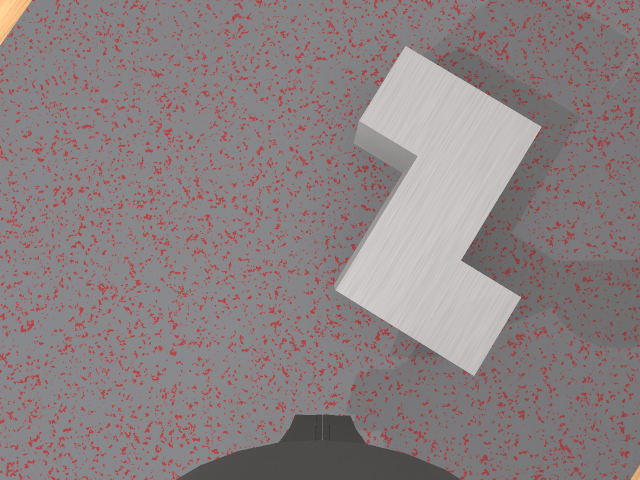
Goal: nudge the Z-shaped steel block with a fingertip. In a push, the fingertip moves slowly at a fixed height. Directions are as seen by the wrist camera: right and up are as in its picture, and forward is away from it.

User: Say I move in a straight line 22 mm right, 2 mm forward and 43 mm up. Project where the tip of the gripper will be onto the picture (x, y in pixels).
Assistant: (397, 283)

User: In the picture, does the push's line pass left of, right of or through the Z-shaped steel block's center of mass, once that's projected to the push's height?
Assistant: Through it

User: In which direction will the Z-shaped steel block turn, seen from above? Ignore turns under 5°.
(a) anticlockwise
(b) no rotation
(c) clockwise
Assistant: b

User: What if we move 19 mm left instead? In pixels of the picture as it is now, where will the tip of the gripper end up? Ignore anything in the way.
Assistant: (259, 430)
